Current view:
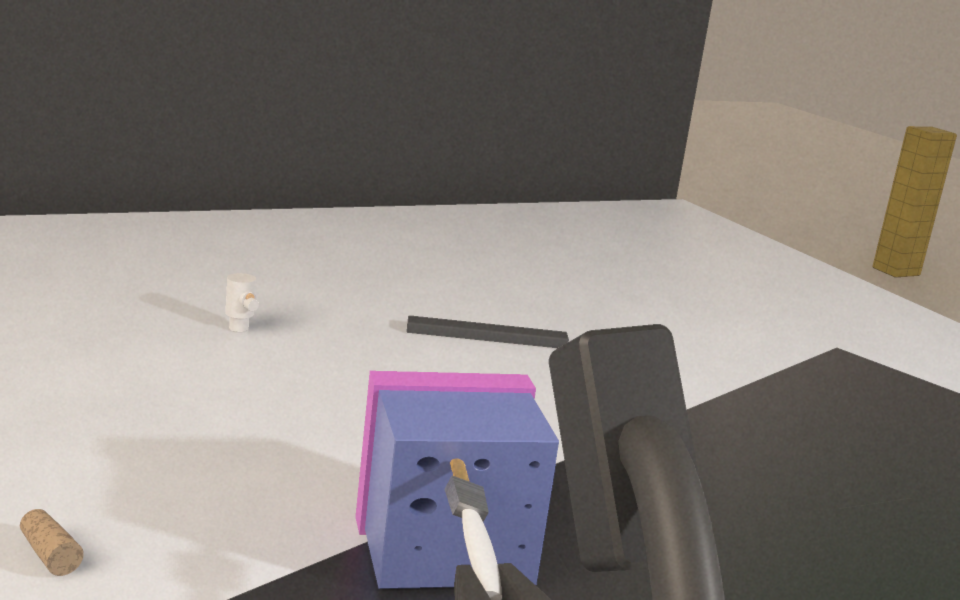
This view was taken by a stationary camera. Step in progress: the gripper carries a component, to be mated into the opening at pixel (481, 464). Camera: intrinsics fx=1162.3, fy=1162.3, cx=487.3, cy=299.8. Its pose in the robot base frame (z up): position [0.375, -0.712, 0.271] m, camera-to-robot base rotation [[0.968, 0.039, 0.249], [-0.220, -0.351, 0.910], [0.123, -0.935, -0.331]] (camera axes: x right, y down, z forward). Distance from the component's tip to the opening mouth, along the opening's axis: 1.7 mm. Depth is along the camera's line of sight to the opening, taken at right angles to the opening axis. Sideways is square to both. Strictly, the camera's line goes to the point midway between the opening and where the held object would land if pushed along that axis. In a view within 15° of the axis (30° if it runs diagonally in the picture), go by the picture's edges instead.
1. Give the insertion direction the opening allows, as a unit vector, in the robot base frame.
[0.00, 1.00, 0.00]
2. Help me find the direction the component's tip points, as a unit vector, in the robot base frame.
[0.06, 1.00, 0.01]
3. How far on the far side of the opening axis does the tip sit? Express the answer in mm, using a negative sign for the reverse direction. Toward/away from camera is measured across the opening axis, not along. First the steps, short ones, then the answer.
Tip at [457, 463], opening at [481, 464]
Gap along the axis ≈ 1.7 mm
Pushed straight in, it lands at [456, 461]
Its miss has a component of 13.4 px to the near side
Scale that way ≈ 2.45 px/mm
Offset = 13.4 / 2.45 = 5.5 mm
Final answer: -5.5
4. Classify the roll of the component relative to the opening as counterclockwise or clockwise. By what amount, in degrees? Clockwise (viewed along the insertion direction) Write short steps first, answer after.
Across its tip, its midline runs from [450, 461] to [464, 466]
Matched to the opening, that would run from [449, 463] to [464, 463]
So it's rolled about 20° clockwise
Final answer: 20° clockwise
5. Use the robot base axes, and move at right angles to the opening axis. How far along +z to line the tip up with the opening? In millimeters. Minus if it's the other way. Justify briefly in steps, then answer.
Move right ≈ 7.7 mm, along [0.89, 0.00, 0.46]
Move to the far side ≈ 5.5 mm, along [0.46, 0.00, -0.89]
z: 7.7 × 0.46 + 5.5 × -0.89 = -1.4 mm
Final answer: -1.4
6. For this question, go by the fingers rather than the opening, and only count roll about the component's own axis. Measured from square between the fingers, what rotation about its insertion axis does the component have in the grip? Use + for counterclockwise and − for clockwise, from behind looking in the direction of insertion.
-20°
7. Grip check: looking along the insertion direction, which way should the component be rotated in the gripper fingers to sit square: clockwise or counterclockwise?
Counterclockwise
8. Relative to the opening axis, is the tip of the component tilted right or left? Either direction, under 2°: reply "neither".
right
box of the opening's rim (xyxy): [473, 459, 489, 470]
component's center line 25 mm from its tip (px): [467, 500]
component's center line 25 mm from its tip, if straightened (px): [472, 499]
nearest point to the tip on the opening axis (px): [482, 467]
